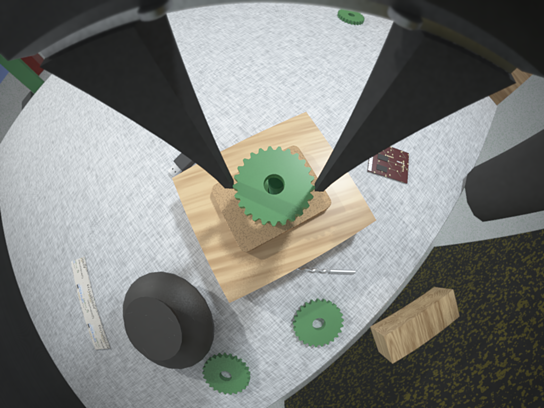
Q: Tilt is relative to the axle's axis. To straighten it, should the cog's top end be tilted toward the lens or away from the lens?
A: Away from the lens, 4 degrees.
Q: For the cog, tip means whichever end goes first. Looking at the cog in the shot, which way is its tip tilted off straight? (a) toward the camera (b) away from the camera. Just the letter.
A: b
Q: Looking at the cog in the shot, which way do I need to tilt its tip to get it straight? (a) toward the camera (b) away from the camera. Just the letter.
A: a
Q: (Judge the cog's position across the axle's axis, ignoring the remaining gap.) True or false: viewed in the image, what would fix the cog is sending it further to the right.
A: True
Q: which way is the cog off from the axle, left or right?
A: left
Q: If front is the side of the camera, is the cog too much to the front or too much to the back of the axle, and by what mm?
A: Too much to the front, 6.0 mm.
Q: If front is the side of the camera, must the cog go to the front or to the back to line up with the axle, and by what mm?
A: To the back, 6.0 mm.
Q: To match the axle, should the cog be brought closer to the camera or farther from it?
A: Farther
